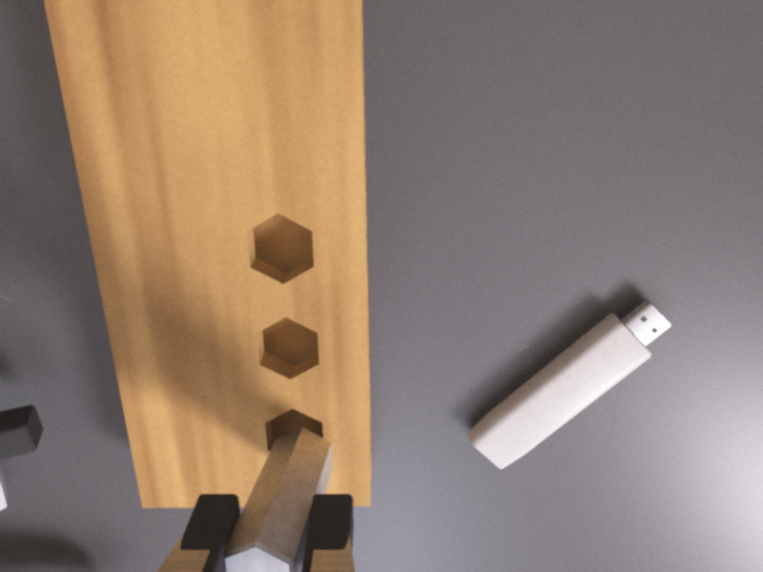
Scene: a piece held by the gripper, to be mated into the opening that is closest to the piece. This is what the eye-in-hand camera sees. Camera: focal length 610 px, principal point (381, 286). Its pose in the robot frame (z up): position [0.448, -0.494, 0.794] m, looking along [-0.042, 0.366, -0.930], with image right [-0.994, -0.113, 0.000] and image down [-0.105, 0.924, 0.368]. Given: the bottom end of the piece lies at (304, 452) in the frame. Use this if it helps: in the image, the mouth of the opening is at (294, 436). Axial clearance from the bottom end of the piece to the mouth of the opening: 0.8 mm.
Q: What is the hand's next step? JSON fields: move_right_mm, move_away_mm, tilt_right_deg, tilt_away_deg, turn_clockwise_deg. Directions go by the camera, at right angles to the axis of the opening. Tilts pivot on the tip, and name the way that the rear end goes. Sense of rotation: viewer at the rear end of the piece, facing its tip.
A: {"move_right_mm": -2.7, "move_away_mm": -2.8, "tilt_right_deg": 7, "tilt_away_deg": -2, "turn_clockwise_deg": -1}

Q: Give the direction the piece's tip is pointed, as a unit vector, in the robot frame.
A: [-0.12, -0.01, -0.99]

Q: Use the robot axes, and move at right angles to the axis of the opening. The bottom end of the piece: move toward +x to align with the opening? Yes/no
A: yes

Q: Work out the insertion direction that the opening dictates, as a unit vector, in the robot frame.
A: [0.00, 0.00, -1.00]

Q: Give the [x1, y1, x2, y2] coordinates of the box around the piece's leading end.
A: [279, 429, 329, 474]

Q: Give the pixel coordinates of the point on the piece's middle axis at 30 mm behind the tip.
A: (260, 569)

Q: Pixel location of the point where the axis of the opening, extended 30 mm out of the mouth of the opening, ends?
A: (269, 550)

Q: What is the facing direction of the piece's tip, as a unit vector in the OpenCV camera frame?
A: [0.12, -0.37, 0.92]

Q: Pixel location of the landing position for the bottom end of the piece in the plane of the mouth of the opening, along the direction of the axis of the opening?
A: (305, 450)

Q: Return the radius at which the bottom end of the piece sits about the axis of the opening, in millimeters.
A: 4 mm
